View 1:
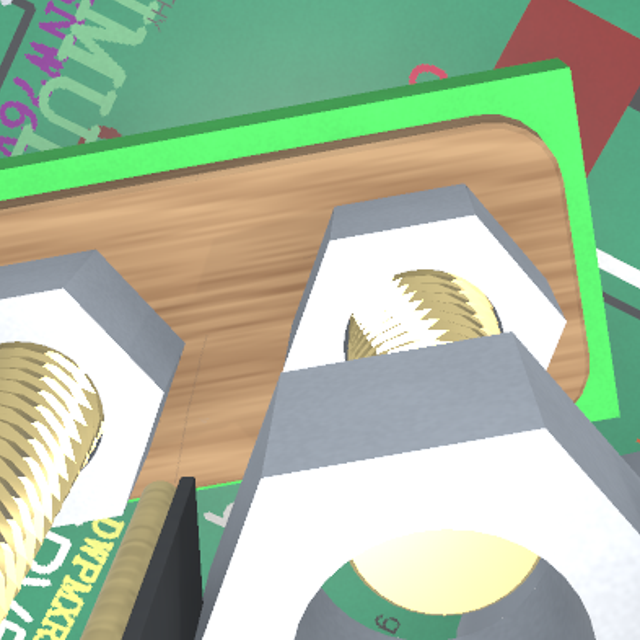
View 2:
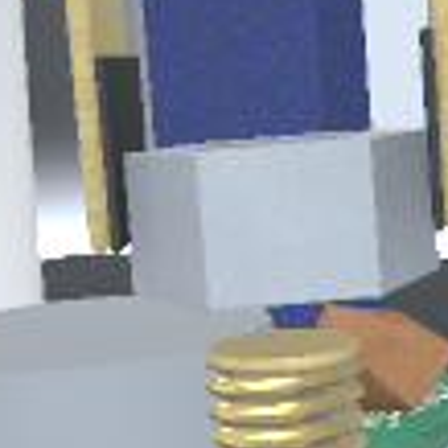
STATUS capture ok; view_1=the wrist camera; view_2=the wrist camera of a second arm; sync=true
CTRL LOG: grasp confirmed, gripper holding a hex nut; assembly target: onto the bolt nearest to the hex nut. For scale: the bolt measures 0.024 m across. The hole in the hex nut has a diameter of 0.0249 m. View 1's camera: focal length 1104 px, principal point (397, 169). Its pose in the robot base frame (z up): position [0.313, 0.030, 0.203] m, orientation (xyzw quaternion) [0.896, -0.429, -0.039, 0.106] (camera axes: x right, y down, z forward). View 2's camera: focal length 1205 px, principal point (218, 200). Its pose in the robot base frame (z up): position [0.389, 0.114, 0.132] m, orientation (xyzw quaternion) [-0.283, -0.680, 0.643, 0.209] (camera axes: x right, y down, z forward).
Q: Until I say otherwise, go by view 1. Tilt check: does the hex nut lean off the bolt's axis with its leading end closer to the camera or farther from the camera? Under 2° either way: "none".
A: none
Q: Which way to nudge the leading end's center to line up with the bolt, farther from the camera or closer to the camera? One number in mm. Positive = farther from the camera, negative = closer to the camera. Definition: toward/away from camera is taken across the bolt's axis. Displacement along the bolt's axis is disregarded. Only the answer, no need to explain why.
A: 5.6
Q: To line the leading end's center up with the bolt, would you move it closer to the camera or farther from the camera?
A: Farther
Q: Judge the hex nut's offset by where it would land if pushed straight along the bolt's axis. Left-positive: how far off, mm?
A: 1.6 mm
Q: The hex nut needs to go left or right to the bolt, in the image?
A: Right
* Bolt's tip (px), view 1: (445, 525)
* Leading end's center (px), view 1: (430, 530)
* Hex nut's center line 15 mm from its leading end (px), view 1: (440, 626)
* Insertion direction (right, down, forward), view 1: [-0.02, -0.22, 0.97]
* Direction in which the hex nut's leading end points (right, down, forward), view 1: [-0.03, -0.23, 0.97]
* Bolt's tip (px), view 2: (281, 342)
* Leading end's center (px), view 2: (286, 282)
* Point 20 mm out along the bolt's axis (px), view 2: (271, 210)
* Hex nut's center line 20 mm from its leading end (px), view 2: (275, 144)
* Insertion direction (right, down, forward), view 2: [0.08, 0.99, 0.09]
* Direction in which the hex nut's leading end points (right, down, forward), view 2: [0.08, 0.99, 0.08]
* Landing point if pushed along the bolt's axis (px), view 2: (291, 350)
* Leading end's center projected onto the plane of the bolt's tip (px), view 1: (425, 480)
